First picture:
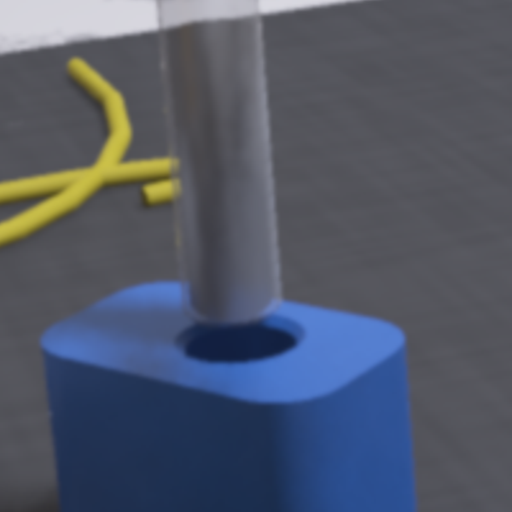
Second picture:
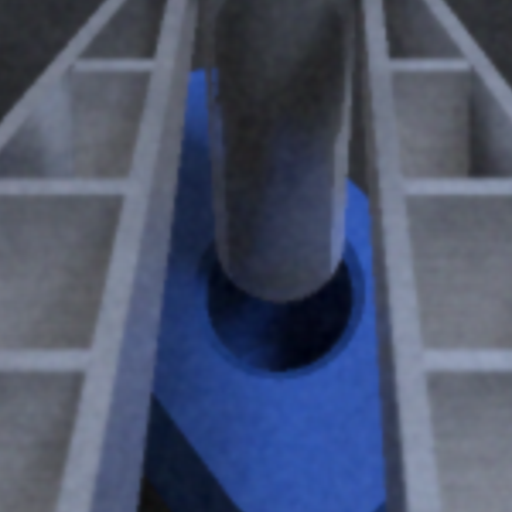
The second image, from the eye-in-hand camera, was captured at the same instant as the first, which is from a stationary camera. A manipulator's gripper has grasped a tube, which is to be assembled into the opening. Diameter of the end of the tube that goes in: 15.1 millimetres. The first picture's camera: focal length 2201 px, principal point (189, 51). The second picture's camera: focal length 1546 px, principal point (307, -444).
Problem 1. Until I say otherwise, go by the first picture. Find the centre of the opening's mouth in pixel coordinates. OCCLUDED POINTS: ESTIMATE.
(239, 337)

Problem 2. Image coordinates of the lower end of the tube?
(232, 310)

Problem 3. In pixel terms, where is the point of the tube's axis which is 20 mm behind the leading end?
(222, 186)

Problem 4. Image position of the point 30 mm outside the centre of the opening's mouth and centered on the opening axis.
(223, 149)

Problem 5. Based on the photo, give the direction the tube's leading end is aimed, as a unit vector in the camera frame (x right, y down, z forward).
[0.08, 0.97, 0.25]

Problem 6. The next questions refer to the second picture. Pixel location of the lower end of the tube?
(280, 240)

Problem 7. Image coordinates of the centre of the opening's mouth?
(279, 289)

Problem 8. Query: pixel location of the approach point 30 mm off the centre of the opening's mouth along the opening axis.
(276, 160)

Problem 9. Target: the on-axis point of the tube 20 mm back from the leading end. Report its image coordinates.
(279, 154)

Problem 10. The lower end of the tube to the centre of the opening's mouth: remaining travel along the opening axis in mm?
2.8 mm

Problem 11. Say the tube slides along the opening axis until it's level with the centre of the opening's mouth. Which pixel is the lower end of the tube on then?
(280, 251)

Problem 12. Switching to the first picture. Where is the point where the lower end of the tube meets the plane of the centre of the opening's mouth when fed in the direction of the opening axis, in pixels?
(233, 327)

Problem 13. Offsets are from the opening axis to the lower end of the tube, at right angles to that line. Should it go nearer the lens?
Yes

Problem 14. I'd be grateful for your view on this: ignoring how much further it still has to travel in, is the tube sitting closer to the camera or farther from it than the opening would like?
farther

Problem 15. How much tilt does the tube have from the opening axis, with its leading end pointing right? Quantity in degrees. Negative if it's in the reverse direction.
0

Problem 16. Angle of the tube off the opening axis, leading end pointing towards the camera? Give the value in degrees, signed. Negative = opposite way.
0

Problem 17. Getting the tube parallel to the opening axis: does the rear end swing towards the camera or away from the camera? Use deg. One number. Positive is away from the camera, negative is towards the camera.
0

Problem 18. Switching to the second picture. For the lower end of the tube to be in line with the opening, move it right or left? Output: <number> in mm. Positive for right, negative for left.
-0.2
